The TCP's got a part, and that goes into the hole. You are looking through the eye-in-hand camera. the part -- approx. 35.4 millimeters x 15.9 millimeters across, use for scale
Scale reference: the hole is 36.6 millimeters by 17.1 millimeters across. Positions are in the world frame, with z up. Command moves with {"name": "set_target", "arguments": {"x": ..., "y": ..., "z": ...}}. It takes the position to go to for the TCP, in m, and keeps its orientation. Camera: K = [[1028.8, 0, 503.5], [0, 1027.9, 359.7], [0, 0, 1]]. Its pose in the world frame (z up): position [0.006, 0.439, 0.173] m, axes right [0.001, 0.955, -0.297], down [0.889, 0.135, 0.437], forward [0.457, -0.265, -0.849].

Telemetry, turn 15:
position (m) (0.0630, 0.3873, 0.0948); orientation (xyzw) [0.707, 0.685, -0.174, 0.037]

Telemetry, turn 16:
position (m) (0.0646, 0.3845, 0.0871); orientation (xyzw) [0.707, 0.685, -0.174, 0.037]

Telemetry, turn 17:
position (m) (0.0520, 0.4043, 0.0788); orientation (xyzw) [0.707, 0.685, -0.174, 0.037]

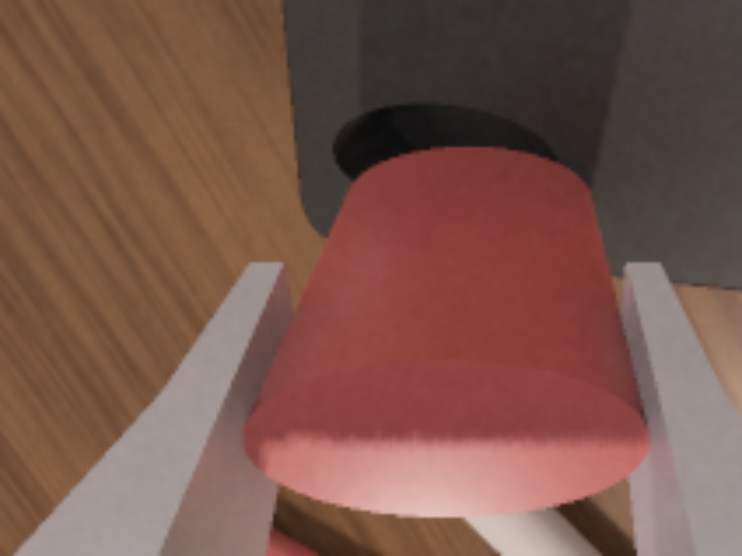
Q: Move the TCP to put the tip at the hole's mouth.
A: {"name": "set_target", "arguments": {"x": 0.0489, "y": 0.3972, "z": 0.0706}}
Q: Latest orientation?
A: [0.707, 0.685, -0.174, 0.037]
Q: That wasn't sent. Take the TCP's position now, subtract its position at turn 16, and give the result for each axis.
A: (-0.0126, 0.0198, -0.0083)
